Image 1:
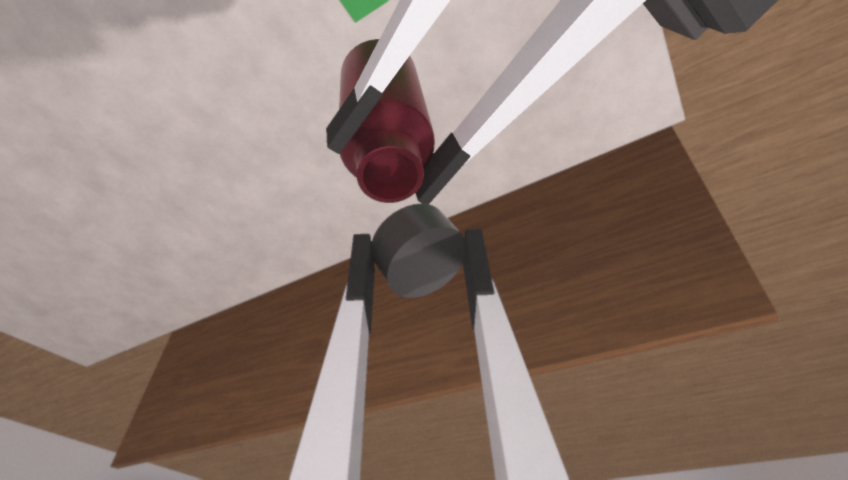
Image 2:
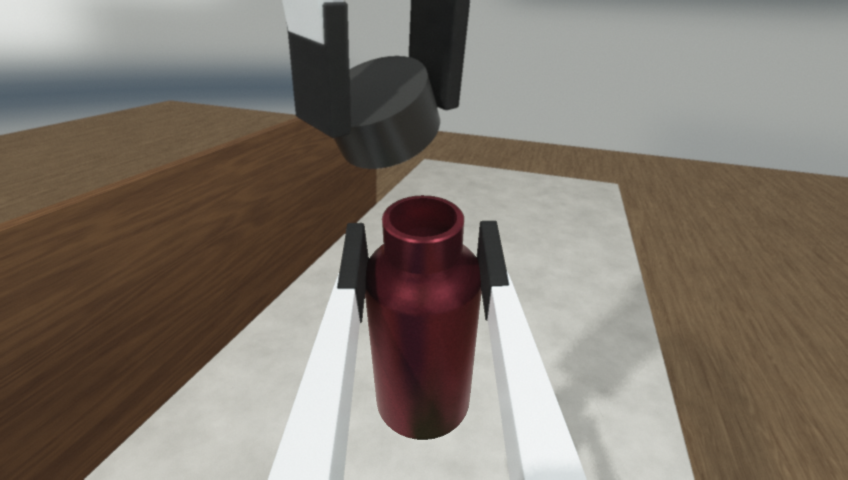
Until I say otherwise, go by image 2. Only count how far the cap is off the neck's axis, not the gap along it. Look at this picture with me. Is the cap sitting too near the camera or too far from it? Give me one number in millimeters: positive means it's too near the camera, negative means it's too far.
-4.8 mm
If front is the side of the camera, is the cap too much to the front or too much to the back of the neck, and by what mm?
Too much to the back, 4.8 mm.
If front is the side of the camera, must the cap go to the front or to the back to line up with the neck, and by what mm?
To the front, 4.8 mm.
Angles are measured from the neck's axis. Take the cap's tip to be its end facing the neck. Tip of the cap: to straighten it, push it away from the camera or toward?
Toward
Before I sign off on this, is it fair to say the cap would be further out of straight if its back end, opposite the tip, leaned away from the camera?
No
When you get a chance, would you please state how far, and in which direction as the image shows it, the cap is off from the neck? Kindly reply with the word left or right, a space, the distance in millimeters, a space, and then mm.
left 9.7 mm
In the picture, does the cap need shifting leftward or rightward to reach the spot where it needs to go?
It needs shifting rightward.
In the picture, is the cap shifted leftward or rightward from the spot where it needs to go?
It's shifted leftward.
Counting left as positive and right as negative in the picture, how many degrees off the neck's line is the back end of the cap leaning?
16°
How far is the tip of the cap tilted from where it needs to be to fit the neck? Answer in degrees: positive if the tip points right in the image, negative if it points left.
+16°
